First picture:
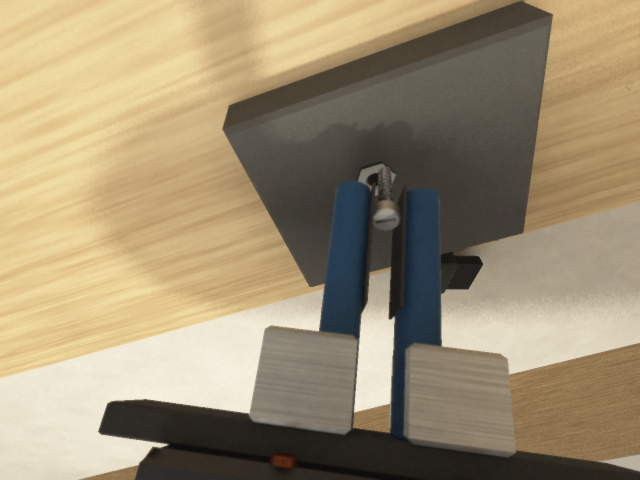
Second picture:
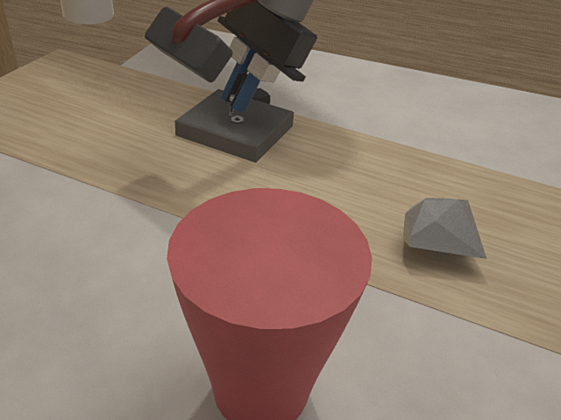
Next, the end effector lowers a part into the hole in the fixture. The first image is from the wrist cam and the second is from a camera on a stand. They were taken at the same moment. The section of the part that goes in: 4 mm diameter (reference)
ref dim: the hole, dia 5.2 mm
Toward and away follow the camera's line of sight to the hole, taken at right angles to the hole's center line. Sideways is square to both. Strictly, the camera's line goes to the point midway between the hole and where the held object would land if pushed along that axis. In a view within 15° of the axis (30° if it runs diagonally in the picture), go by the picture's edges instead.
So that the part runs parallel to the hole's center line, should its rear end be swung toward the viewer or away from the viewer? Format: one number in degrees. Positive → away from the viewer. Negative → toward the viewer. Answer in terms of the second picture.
7

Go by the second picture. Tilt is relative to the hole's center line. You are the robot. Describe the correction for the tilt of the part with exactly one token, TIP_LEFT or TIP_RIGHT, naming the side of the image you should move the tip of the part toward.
TIP_RIGHT

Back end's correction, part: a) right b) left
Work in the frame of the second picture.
b

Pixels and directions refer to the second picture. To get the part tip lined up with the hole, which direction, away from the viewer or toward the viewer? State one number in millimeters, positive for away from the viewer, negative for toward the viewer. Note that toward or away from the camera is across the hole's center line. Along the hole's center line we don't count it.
5.5
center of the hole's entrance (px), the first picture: [375, 181]
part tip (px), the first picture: [384, 171]
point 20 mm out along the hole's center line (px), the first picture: [388, 220]
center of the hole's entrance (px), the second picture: [237, 119]
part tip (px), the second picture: [230, 114]
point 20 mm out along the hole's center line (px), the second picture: [237, 101]
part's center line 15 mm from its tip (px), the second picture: [233, 102]
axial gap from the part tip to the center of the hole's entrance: 7.8 mm
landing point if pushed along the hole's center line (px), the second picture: [230, 121]
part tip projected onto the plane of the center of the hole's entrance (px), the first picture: [379, 158]

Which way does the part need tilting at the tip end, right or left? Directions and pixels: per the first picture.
Left

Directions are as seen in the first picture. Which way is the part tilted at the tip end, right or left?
Right
